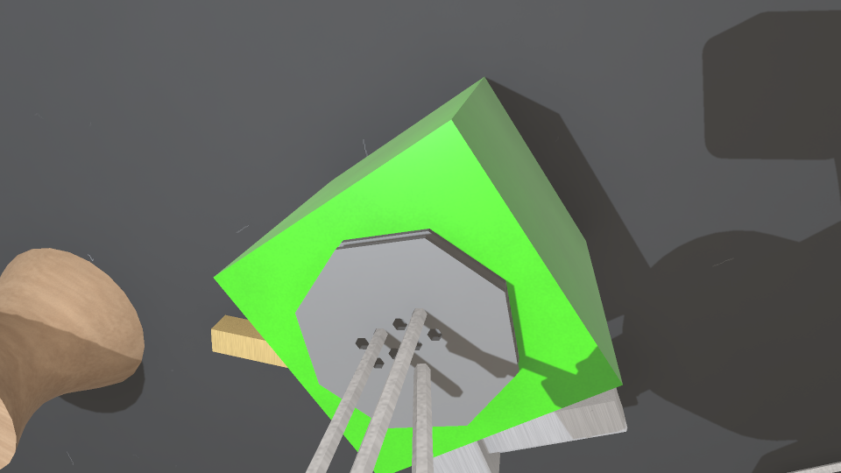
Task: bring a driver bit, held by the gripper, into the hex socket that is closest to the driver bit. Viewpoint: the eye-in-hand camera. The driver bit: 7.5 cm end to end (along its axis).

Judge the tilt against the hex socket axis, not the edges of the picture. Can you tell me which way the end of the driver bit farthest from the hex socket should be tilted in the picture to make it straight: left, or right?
Left
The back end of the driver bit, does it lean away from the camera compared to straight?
No
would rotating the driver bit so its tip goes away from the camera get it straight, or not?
no
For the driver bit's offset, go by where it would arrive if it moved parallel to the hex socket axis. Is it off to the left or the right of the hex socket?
left
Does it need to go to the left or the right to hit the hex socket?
right
